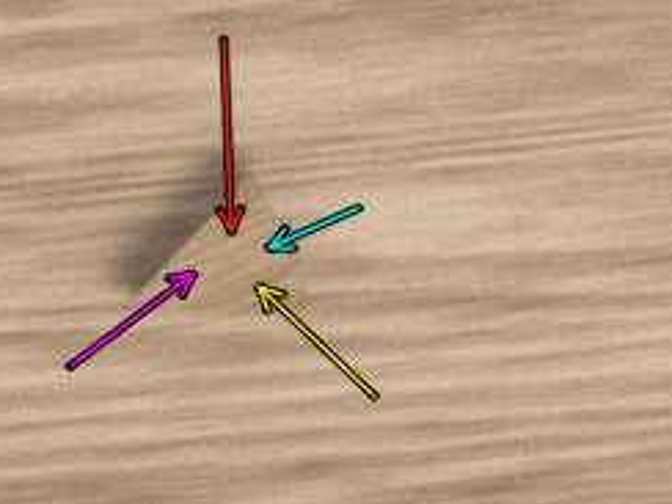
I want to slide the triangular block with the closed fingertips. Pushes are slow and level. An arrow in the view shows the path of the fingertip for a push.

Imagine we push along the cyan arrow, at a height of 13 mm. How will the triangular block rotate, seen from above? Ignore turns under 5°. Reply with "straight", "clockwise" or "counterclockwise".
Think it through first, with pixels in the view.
The push goes from (359, 207) to (269, 247).
In the view, it goes mostly left.
The center of mass is at (232, 262).
The push's line passes through the center of mass.
Pushing left, through the center of mass, slides it with almost no turn.
Answer: straight
